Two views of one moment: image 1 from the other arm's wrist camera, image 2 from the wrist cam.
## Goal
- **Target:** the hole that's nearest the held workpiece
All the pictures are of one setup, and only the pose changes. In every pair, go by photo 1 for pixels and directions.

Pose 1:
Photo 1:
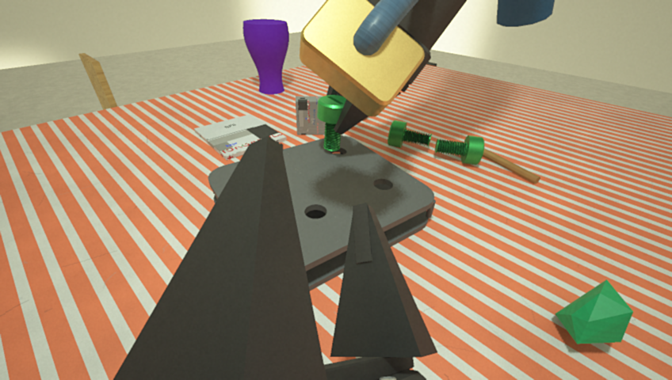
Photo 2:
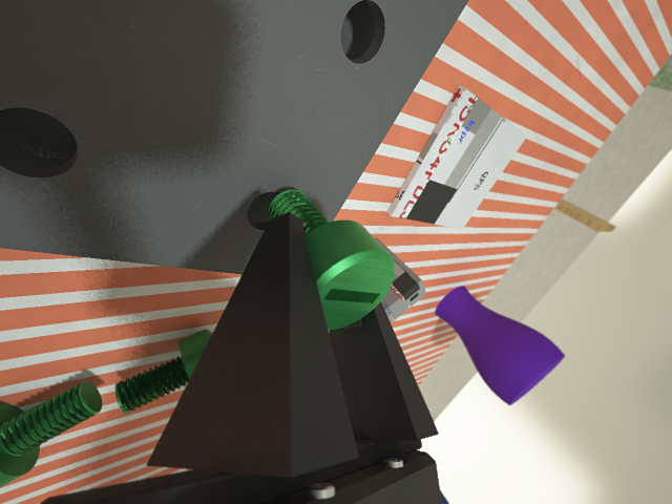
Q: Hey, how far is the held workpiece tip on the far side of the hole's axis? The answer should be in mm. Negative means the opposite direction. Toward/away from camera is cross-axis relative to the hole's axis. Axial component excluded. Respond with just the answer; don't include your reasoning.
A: 0.0

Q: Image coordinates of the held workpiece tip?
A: (331,147)

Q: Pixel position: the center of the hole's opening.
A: (338,151)

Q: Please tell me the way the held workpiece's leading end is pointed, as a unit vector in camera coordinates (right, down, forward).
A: [-0.08, 0.81, 0.58]

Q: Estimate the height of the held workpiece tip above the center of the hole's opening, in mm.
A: 3.8 mm

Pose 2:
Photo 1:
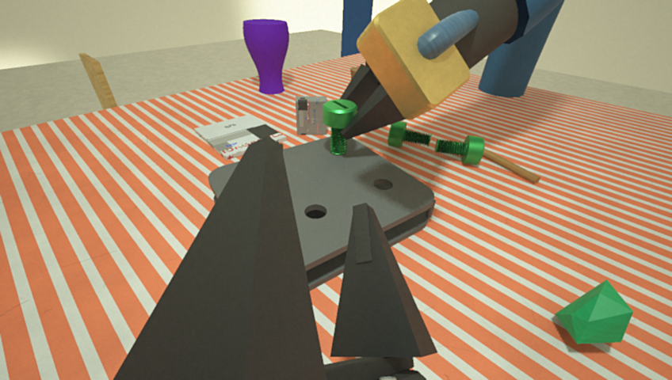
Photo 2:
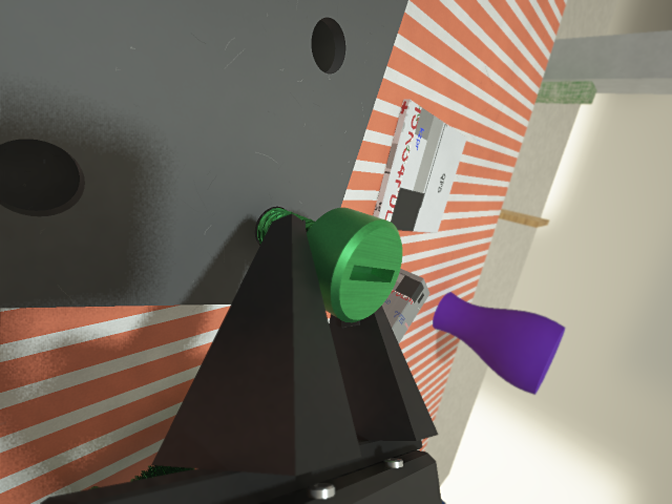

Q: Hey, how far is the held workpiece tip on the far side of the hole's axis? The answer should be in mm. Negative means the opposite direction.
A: 0.0

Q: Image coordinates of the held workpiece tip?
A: (338,151)

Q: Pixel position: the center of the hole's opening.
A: (338,151)

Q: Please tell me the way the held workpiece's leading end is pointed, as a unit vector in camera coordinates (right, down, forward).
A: [-0.03, 0.81, 0.59]

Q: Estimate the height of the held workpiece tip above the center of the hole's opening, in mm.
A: 0.2 mm

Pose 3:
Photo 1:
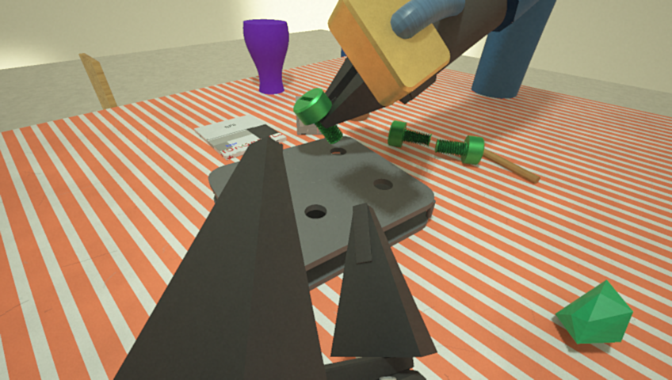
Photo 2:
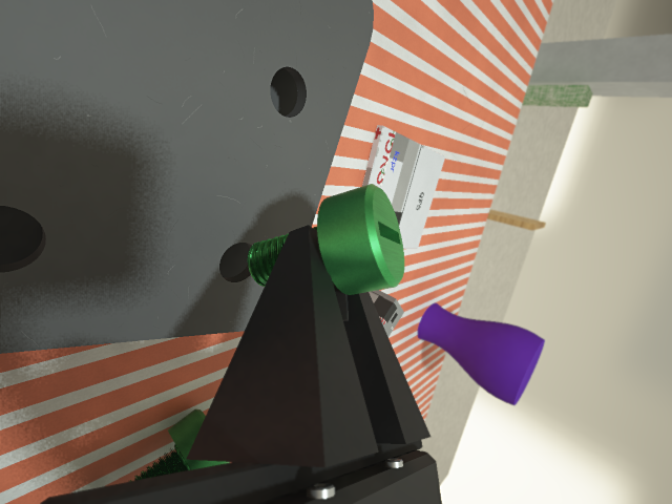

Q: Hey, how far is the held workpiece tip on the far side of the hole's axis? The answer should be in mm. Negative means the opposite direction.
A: -4.9

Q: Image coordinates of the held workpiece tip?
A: (336,138)

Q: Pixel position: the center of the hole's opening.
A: (338,151)

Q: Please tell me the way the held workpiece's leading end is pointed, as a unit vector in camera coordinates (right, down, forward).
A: [0.54, 0.61, 0.58]

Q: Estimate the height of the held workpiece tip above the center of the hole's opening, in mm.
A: 16.1 mm
